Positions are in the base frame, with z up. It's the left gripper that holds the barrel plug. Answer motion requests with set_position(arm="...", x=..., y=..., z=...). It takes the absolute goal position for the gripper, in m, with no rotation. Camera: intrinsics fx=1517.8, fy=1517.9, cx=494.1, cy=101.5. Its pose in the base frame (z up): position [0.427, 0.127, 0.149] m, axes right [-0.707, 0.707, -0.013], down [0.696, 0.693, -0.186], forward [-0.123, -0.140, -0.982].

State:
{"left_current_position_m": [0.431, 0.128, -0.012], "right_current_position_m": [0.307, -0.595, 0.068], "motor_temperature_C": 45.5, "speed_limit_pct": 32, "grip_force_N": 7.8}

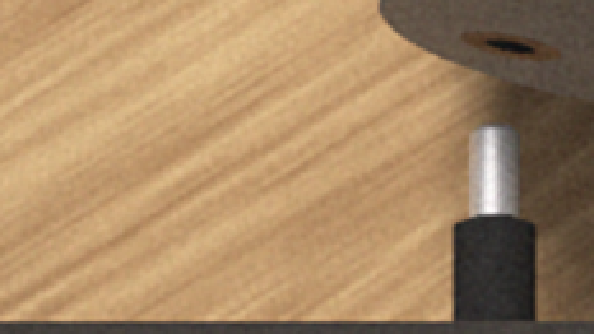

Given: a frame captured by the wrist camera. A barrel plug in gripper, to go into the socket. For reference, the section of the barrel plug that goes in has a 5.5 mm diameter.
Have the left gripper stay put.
set_position(arm="left", x=0.431, y=0.128, z=-0.012)
